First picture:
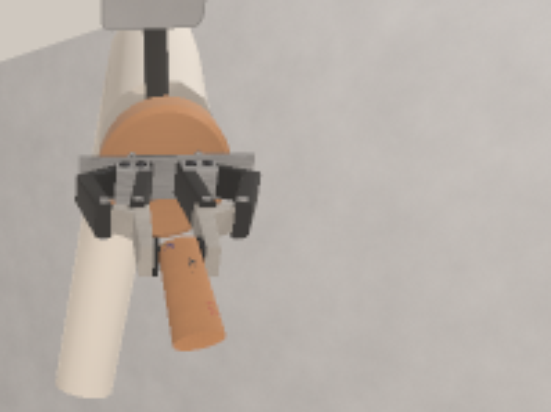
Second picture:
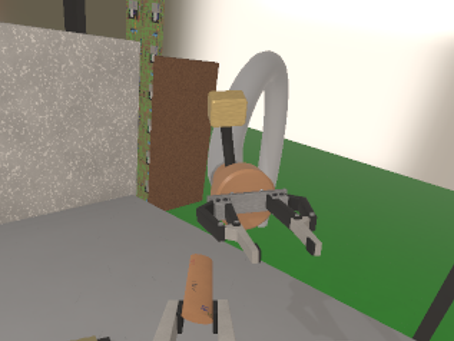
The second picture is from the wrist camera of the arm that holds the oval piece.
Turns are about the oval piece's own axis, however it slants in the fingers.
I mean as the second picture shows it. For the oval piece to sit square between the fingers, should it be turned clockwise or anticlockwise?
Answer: anticlockwise
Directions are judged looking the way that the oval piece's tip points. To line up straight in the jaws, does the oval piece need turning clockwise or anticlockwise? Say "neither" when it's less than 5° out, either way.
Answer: anticlockwise
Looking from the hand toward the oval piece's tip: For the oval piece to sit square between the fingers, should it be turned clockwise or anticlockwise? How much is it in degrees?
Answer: 16° anticlockwise
